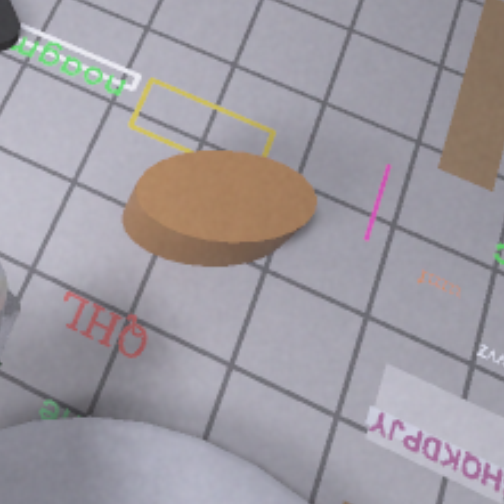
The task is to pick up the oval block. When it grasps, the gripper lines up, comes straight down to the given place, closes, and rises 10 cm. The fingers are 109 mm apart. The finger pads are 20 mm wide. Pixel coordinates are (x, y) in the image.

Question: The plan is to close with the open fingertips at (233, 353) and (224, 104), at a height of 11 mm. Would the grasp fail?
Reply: No
